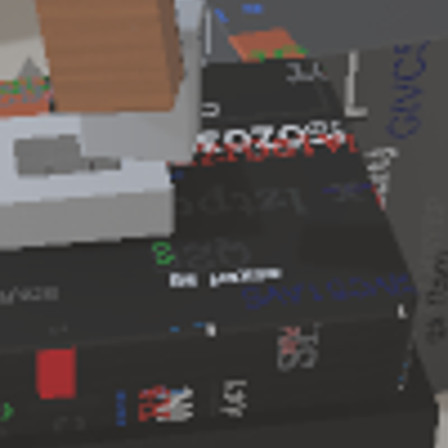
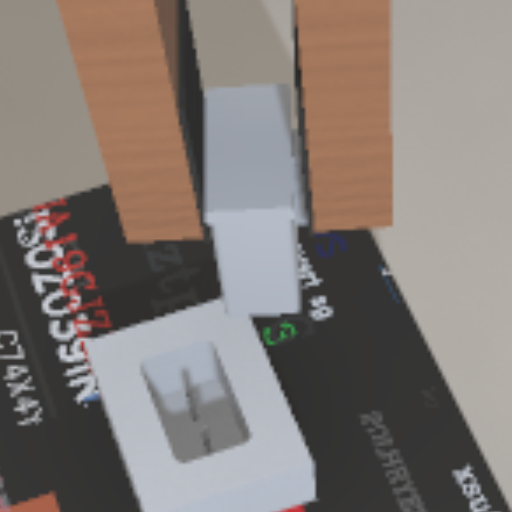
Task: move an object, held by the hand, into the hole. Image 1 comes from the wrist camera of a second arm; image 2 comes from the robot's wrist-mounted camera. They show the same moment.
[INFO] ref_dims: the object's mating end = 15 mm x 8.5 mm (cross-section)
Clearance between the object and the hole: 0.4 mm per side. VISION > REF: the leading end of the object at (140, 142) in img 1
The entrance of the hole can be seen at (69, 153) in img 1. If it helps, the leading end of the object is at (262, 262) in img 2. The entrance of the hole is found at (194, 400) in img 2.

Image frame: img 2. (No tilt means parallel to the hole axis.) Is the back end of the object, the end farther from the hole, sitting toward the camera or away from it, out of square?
Toward the camera
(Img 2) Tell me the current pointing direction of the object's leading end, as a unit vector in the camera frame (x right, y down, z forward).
[0.08, 0.47, 0.88]
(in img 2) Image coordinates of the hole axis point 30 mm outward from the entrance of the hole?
(160, 233)
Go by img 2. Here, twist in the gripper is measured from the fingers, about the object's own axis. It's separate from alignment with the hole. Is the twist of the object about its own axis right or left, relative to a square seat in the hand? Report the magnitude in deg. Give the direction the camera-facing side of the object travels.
0°
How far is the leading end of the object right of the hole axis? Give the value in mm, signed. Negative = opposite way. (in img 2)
10
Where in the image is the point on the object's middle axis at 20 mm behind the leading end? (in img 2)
(248, 147)
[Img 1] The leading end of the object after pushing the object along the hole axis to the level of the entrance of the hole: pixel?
(140, 201)
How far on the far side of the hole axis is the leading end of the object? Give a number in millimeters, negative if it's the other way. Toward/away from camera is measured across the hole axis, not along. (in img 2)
10
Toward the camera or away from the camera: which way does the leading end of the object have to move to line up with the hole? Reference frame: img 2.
Toward
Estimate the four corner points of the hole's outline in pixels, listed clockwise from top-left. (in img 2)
(137, 361), (211, 337), (253, 440), (177, 465)
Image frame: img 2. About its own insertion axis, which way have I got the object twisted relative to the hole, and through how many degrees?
Clockwise, through 18 degrees.
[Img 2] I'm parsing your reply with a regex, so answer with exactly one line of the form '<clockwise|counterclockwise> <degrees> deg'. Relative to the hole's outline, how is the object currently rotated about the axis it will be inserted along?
clockwise 18 deg
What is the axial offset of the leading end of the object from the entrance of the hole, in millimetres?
10 mm
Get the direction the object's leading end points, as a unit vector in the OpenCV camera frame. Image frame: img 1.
[0.06, 0.77, 0.64]
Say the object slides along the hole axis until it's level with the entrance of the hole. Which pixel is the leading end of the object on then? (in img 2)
(268, 316)
